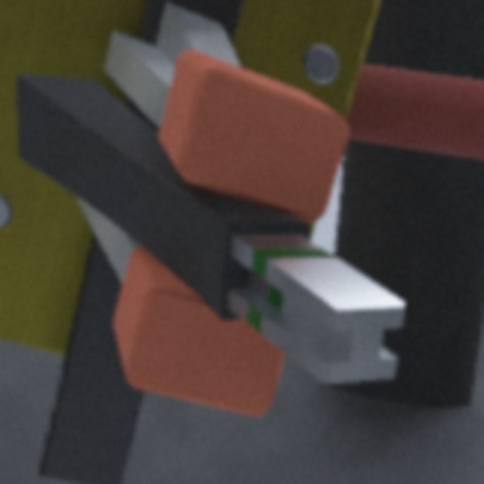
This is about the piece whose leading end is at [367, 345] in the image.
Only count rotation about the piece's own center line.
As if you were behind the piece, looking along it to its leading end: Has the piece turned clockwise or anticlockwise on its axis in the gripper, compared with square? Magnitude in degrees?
Clockwise, 12.6 deg

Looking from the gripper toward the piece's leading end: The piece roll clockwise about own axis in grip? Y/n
Yes

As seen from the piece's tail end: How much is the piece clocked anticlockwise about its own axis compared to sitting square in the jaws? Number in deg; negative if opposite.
-12.6
